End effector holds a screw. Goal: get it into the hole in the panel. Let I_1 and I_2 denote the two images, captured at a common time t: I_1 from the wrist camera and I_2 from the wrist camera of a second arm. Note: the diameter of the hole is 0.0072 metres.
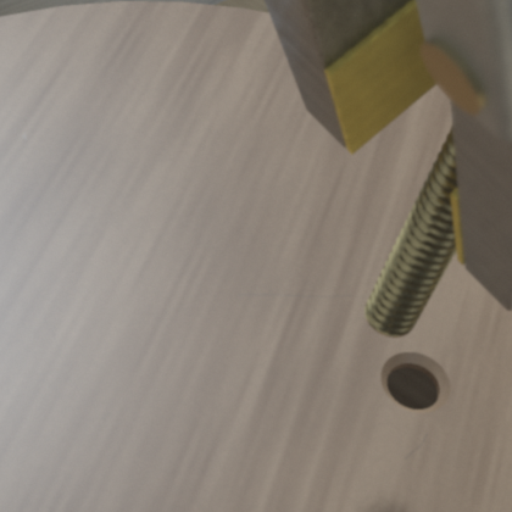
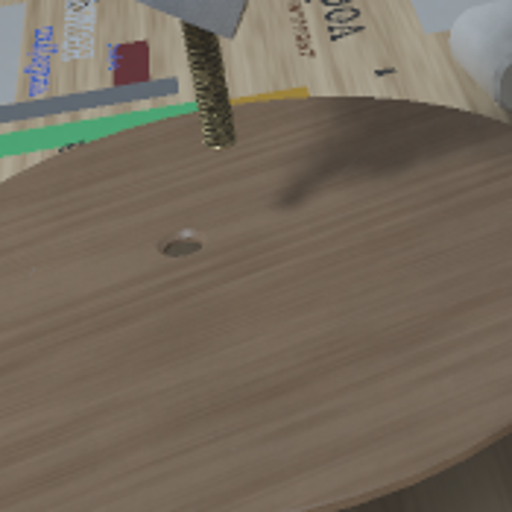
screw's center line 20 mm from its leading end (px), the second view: (201, 37)
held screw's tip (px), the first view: (389, 316)
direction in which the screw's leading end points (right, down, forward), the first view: [-0.36, 0.54, 0.76]
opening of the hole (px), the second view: (182, 243)
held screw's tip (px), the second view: (221, 143)
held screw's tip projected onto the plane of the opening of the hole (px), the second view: (241, 244)
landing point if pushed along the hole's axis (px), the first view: (343, 416)
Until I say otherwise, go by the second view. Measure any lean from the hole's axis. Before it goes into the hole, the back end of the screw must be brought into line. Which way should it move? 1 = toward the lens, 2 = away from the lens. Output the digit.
1
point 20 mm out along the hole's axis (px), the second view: (160, 147)
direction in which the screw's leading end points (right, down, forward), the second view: [0.08, 0.86, 0.51]
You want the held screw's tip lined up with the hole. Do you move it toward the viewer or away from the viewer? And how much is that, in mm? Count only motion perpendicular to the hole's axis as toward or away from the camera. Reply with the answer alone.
away, 5.1 mm
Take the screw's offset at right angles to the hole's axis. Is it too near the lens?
Yes
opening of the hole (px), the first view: (415, 381)
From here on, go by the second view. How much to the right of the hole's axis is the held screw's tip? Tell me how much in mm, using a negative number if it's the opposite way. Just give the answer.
10.4
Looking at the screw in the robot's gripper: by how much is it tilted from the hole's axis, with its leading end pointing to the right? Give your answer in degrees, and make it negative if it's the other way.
-1
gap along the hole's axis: 21.0 mm
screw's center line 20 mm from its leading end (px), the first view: (449, 200)
